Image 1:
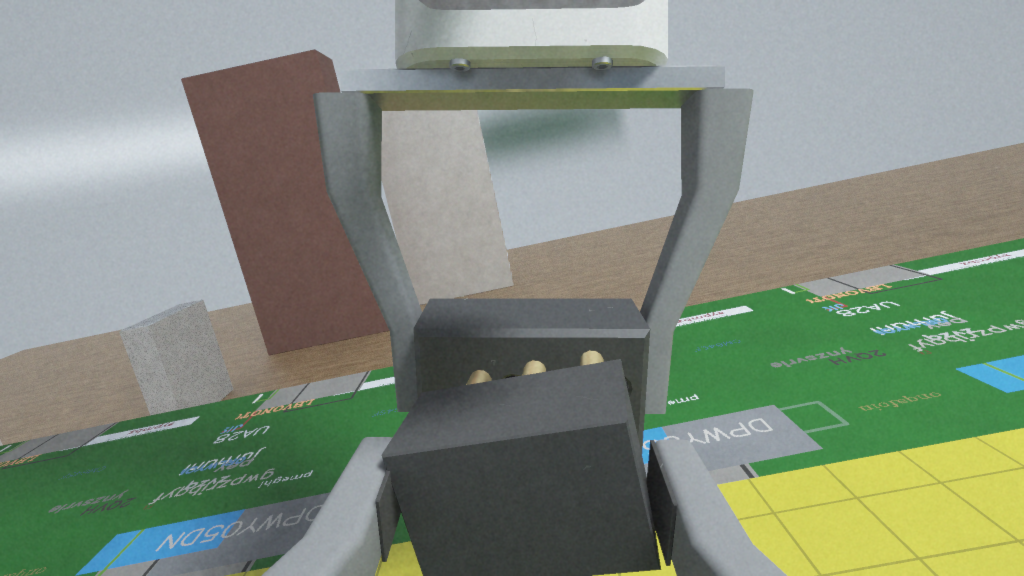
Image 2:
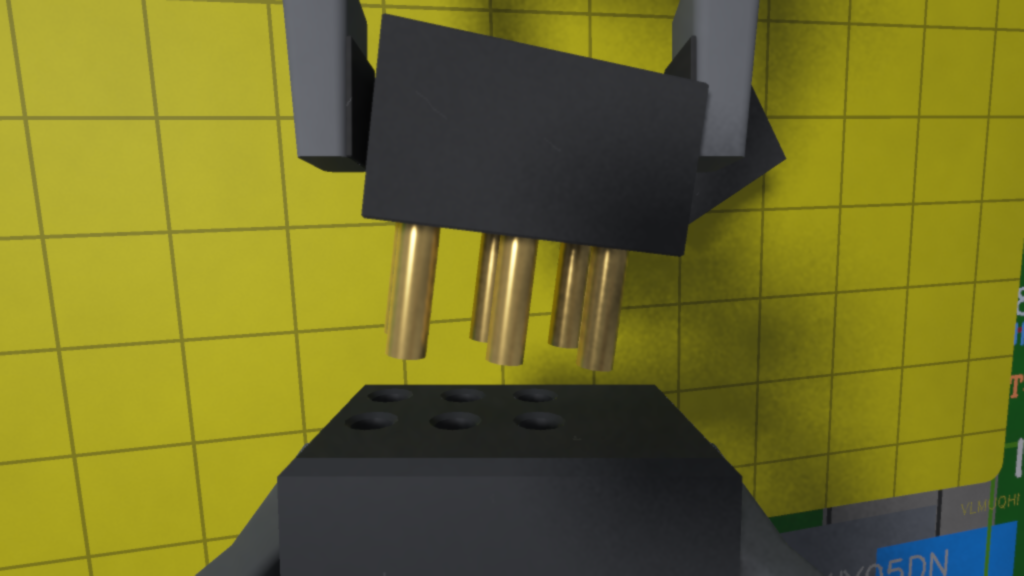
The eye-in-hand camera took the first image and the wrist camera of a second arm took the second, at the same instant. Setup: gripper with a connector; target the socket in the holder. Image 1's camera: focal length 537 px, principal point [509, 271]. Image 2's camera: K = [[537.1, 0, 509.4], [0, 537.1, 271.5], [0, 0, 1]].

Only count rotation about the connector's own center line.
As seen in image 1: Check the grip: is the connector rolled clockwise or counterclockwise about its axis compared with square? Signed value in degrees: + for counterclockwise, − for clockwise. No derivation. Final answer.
+14
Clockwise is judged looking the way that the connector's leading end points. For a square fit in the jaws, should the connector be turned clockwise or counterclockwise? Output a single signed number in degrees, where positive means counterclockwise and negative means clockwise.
-14
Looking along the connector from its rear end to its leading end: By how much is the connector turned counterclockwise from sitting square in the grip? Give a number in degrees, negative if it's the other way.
+14
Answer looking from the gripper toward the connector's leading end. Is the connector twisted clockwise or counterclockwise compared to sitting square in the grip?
counterclockwise
